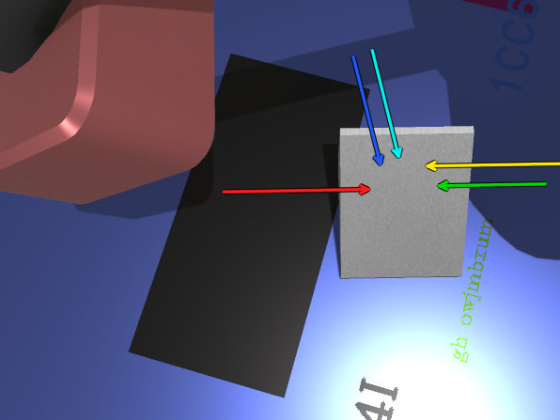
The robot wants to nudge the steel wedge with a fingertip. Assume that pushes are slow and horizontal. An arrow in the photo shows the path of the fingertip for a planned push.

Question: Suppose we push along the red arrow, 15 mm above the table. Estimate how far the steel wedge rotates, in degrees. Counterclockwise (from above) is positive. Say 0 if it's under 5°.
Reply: 0
